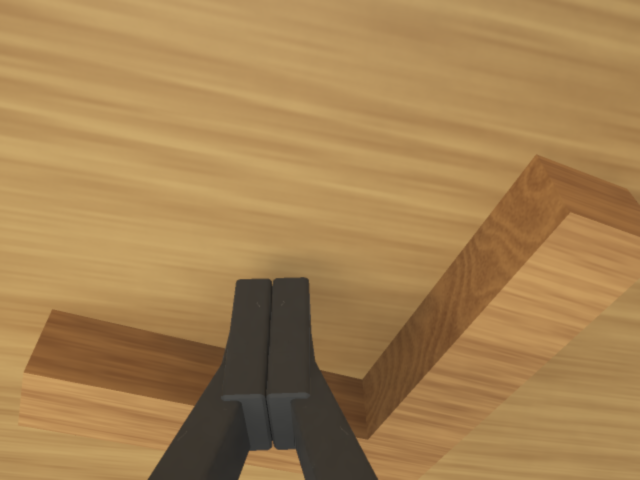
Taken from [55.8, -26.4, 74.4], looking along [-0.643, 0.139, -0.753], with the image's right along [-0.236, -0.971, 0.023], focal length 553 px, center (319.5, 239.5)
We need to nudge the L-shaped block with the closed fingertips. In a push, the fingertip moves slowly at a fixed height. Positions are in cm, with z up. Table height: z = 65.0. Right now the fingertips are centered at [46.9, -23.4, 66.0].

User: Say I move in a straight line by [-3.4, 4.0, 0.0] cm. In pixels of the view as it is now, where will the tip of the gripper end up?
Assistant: [169, 412]

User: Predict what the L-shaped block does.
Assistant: It slides, and turns counterclockwise by about 20° (seen from above).

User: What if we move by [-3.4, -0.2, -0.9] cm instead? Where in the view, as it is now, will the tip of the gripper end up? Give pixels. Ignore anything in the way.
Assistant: [317, 360]

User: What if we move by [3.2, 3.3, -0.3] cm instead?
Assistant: [74, 219]

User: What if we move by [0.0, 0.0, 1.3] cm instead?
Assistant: [272, 351]
